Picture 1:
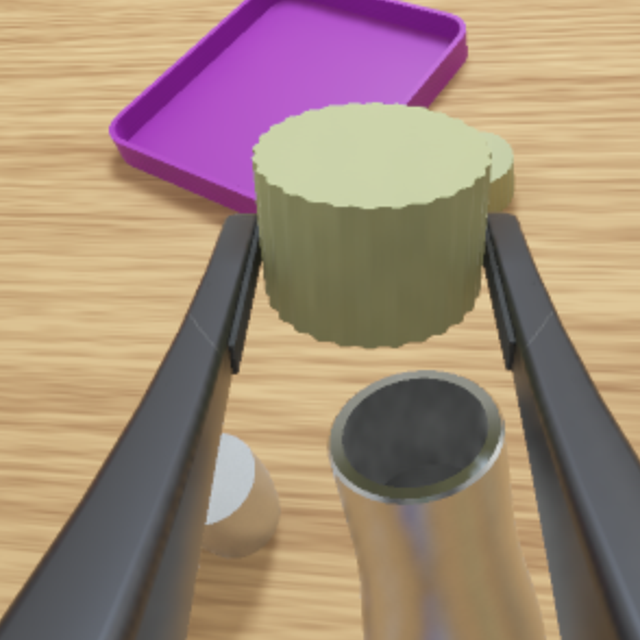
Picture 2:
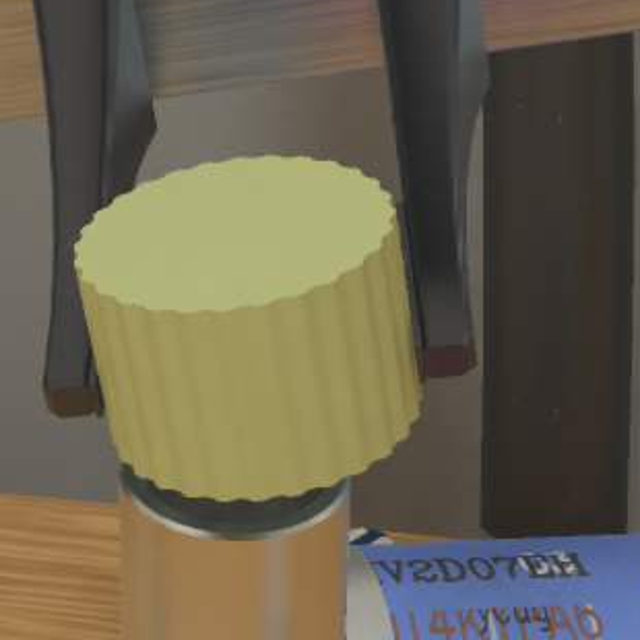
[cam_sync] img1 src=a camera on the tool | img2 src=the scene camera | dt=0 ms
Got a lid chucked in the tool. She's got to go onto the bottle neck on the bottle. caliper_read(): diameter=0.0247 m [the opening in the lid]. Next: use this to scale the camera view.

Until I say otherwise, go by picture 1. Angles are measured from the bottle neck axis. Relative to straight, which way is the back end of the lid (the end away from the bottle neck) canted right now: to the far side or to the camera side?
Camera side
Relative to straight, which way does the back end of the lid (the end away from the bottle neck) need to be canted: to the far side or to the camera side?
Far side
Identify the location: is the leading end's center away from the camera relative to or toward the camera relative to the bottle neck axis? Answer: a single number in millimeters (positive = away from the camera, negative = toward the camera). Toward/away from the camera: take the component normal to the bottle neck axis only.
13.0
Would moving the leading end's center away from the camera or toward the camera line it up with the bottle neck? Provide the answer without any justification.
Toward
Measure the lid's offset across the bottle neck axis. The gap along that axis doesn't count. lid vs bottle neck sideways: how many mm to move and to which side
1.5 mm, right
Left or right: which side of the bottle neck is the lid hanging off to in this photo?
left
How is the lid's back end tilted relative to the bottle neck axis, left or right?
Right
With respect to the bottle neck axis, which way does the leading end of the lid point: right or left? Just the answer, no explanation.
Left
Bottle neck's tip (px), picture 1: [414, 428]
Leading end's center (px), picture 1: [373, 279]
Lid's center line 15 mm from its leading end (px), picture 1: [372, 179]
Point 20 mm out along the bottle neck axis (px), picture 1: [391, 306]
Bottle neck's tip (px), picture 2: [233, 466]
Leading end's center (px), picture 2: [264, 409]
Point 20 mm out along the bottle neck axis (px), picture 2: [234, 296]
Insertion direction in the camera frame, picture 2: [0.06, 0.90, 0.44]
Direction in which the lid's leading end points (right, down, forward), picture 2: [0.22, 0.89, 0.40]
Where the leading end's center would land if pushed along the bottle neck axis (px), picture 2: [262, 545]
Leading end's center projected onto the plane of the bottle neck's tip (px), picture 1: [391, 366]
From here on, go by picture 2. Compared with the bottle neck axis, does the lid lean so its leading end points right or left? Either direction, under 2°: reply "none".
Right
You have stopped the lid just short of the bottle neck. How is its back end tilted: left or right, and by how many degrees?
Left, 9°
